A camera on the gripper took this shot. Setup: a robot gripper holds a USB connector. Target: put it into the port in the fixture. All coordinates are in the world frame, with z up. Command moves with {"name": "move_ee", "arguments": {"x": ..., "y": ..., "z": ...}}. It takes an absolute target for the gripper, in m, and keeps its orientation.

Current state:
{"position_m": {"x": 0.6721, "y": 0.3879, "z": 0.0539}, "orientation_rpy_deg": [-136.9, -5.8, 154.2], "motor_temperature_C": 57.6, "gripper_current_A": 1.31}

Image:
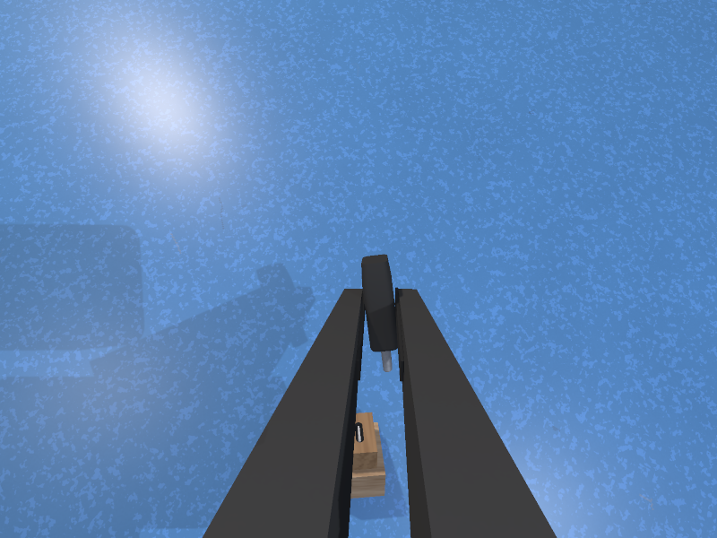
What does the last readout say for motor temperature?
57.6 C
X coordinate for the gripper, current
0.6721
